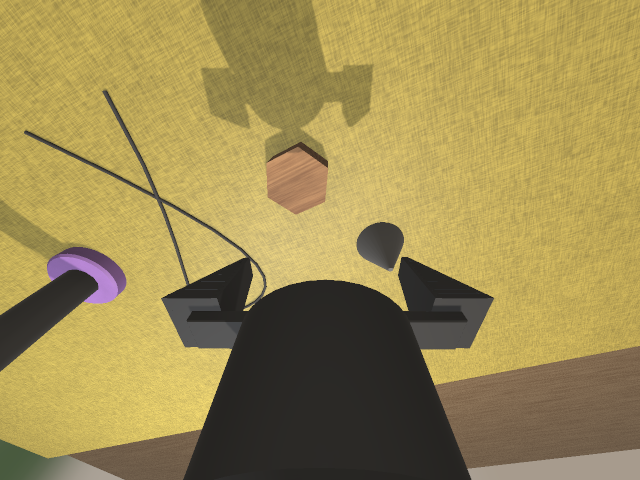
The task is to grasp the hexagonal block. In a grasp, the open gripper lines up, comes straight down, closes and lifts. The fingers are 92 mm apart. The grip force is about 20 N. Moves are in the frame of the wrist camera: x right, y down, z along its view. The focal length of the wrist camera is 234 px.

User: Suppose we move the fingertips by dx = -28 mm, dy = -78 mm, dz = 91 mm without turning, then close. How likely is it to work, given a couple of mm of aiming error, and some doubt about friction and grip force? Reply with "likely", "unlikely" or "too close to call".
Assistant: too close to call
